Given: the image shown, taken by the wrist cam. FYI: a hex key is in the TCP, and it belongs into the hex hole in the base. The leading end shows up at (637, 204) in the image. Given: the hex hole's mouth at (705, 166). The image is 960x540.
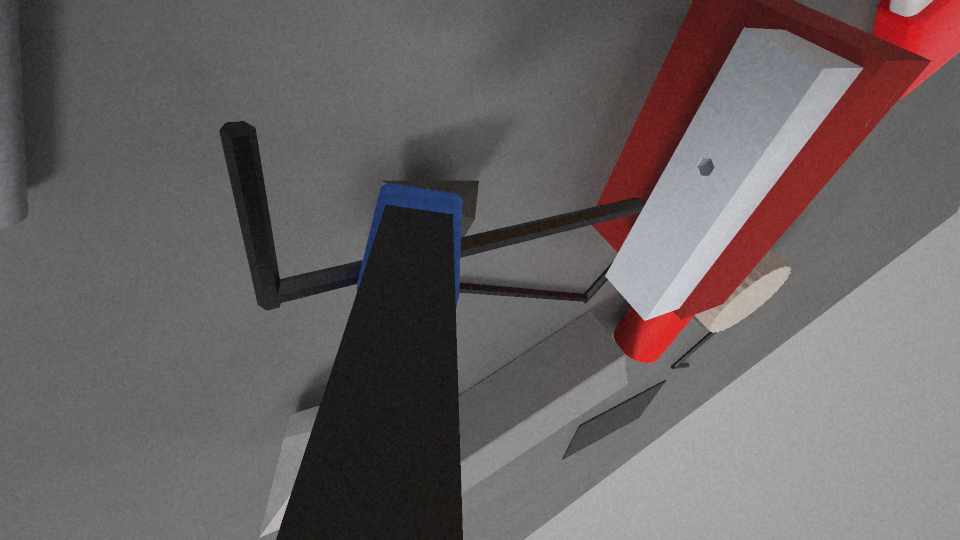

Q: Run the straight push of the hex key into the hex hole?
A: Not yet. Move the hex key 5.0 mm up in the image and 3.8 mm closer to the camera. Then push it straight in.
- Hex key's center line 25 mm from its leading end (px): (532, 230)
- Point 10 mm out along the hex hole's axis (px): (670, 172)
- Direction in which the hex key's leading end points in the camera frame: [0.86, -0.23, 0.45]
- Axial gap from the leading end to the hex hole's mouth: 15.7 mm
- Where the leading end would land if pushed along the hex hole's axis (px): (691, 194)
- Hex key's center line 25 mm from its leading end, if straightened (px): (531, 225)
